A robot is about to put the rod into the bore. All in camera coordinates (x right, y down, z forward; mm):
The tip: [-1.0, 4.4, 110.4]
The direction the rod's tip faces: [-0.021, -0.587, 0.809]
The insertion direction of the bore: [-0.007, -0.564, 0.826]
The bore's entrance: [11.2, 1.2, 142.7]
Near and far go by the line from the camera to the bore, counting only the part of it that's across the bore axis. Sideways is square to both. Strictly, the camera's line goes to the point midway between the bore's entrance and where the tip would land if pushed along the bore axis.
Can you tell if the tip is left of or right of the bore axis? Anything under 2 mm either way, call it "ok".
Left
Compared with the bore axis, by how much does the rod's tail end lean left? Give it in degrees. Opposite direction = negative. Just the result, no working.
-1
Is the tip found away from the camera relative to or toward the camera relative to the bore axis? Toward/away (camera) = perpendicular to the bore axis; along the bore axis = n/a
Toward
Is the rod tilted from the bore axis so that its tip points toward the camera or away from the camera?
Toward
